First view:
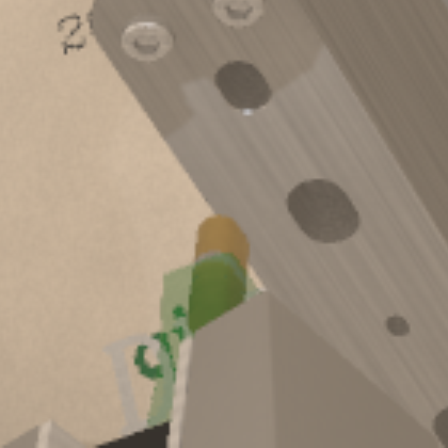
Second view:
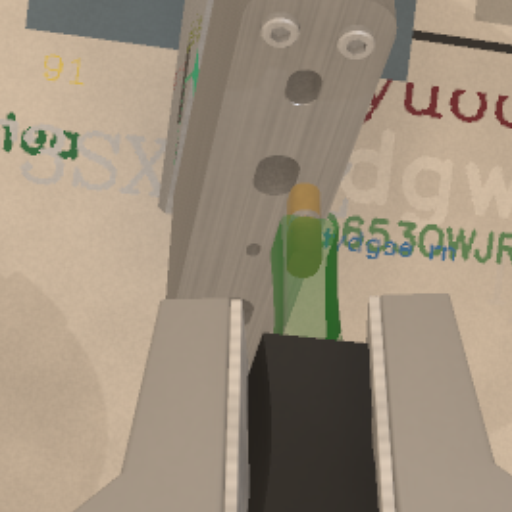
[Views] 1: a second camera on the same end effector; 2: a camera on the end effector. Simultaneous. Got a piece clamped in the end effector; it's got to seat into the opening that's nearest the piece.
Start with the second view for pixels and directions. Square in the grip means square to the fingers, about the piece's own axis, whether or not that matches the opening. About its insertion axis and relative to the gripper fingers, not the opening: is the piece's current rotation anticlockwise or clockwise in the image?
clockwise

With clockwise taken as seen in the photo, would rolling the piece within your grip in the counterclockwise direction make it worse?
No
